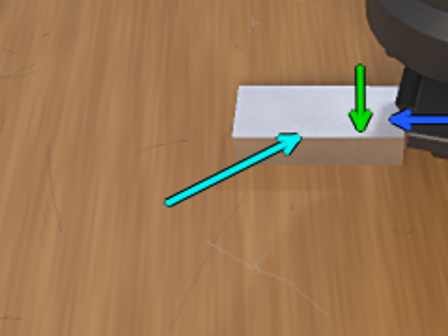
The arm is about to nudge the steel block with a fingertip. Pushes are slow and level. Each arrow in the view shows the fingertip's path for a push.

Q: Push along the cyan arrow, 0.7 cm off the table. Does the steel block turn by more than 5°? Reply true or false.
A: true
